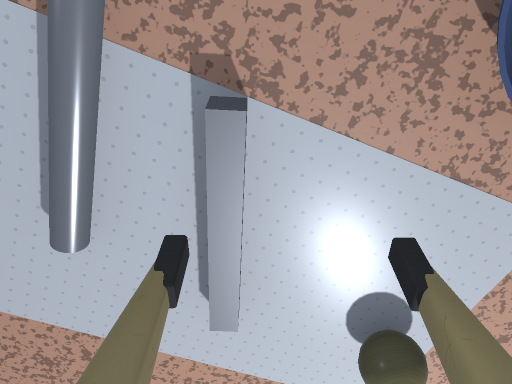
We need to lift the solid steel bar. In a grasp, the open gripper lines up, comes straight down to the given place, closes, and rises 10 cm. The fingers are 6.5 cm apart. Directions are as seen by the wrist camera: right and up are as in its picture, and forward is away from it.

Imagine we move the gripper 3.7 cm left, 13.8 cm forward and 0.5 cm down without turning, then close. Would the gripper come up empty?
No.

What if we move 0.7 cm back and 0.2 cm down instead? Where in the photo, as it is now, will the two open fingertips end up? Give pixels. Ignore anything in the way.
[183, 255] and [396, 257]

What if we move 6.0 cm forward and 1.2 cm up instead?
[211, 202] and [345, 203]

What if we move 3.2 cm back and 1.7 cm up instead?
[164, 192] and [438, 194]

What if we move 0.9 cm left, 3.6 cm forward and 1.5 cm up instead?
[183, 197] and [338, 198]
